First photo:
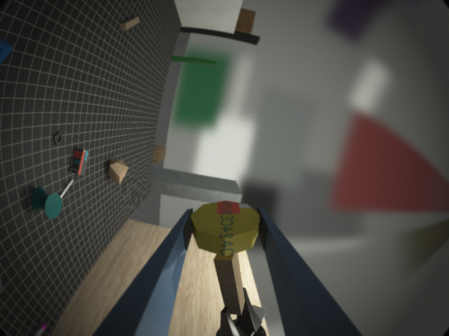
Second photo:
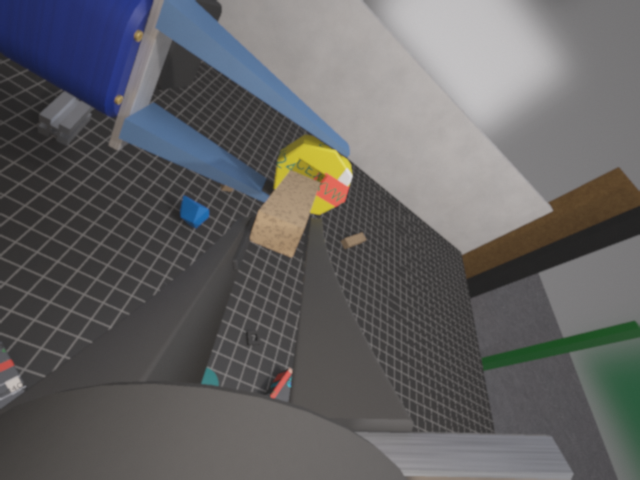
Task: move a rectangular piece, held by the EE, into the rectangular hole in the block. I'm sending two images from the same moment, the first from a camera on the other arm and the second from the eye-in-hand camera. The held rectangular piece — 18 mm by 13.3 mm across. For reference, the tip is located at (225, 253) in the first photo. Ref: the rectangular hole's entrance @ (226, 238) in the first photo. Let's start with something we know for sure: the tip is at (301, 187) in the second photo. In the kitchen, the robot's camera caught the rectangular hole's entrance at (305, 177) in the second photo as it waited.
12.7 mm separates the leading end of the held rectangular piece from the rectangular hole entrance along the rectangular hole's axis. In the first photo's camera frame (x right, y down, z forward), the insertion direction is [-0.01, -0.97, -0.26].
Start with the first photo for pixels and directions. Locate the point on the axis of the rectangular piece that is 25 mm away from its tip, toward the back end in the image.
(230, 277)

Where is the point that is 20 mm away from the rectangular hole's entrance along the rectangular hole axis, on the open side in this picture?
(226, 258)

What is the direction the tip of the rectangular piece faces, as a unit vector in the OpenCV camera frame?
[-0.15, -0.99, -0.07]

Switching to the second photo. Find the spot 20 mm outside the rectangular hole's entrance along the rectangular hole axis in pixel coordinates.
(303, 194)

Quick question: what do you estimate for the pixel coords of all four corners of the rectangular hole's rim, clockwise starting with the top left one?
(298, 159), (325, 176), (312, 193), (286, 177)

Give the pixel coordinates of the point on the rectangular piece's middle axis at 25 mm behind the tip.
(293, 201)

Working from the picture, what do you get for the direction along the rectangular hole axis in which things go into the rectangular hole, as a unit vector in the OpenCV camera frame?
[0.01, -0.61, 0.79]

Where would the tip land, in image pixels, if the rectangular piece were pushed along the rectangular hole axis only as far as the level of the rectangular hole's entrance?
(302, 176)

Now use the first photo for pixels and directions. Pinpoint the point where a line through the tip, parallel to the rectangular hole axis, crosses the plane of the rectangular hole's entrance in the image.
(225, 240)

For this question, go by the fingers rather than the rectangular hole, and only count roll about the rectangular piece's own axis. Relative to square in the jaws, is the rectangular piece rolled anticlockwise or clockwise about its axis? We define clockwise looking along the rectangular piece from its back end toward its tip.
clockwise

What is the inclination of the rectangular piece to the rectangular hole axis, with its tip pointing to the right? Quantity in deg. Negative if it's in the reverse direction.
-8.0

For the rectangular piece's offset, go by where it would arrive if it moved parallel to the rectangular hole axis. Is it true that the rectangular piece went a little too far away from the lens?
No

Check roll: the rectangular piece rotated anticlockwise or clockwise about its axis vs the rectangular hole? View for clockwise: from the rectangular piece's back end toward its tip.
anticlockwise

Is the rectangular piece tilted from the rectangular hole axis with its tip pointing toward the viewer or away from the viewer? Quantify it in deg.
11.0° away

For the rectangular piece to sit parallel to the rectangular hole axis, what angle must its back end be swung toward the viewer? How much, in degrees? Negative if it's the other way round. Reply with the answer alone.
-11.0

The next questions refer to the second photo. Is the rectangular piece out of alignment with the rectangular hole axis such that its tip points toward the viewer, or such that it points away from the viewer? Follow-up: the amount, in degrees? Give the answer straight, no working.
12.2° away
